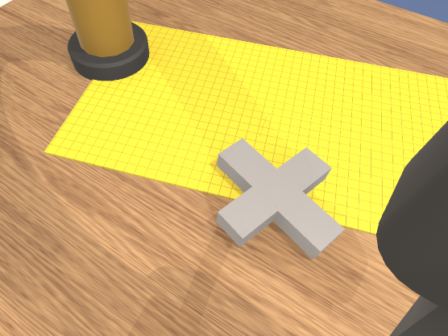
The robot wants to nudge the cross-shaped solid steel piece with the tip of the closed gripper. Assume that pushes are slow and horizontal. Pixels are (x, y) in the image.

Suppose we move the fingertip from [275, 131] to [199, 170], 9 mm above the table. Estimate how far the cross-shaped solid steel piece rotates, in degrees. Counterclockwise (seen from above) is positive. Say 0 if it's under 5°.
37
